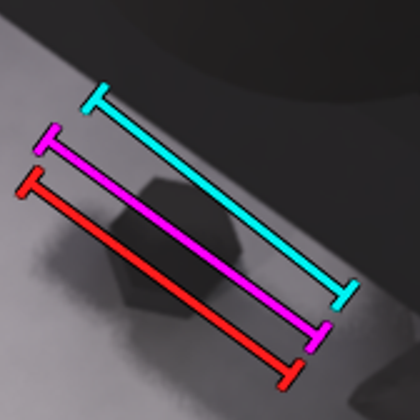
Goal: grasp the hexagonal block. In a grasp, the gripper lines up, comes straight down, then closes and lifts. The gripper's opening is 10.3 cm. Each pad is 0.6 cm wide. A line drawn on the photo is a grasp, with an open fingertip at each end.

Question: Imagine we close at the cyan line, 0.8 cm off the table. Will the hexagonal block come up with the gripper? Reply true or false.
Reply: false
